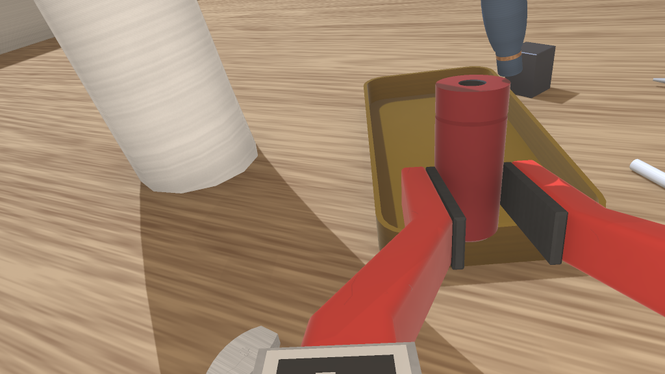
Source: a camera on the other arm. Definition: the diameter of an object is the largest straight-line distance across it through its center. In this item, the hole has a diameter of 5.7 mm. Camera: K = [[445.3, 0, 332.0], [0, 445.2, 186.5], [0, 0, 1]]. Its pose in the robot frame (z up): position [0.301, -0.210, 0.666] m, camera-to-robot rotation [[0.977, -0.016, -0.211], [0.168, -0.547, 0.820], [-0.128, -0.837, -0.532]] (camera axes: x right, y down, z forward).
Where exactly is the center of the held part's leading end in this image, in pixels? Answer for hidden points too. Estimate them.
(510, 71)

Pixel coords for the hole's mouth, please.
(472, 82)

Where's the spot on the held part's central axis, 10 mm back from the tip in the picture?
(506, 28)

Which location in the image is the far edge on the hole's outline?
(472, 79)

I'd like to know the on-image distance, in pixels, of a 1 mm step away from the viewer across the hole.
1.1

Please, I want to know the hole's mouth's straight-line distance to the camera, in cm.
11.0 cm

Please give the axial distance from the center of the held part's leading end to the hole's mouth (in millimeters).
1.9 mm

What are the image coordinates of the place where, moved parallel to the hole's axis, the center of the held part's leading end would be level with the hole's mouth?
(509, 80)

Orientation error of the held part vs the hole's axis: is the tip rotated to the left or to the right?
Right

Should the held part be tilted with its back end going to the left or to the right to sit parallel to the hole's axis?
Right

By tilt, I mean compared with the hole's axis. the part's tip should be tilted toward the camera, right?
yes

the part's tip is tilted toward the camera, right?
no

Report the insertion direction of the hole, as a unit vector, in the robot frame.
[-0.02, -0.12, -0.99]

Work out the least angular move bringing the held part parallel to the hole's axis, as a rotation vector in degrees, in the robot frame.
[-9, 11, -1]

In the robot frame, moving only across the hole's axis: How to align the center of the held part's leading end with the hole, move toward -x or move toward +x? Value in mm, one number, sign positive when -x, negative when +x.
8.2

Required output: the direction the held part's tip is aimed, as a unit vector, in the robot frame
[0.17, 0.05, -0.98]

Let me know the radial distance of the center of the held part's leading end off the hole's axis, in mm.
8.3 mm
